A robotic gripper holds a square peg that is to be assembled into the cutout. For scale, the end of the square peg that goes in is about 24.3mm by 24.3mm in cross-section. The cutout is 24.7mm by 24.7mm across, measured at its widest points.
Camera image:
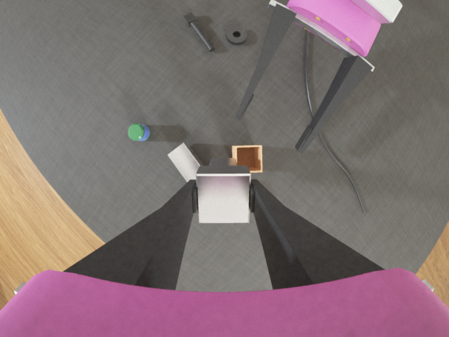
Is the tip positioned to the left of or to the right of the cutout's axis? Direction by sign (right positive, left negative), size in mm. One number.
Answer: -26.3

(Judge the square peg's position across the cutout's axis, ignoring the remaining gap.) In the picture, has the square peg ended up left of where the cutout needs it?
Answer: Yes

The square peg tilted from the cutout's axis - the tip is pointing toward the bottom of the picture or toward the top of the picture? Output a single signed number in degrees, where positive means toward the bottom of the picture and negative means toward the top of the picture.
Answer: -7

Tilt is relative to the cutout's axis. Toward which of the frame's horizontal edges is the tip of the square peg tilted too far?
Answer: Toward the top edge

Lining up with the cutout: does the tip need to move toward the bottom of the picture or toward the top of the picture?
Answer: Up
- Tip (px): [223, 169]
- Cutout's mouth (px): [248, 159]
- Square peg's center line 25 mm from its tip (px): [223, 176]
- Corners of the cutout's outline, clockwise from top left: [236, 147], [260, 146], [260, 170], [237, 171]
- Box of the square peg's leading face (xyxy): [211, 157, 235, 181]

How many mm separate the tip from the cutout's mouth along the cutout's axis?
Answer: Can't tell exactly when looking along the axis: probably 0 to 13 mm. A look from the side would help.
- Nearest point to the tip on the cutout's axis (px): [249, 159]
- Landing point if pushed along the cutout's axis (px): [223, 169]
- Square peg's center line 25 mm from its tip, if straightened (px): [223, 173]
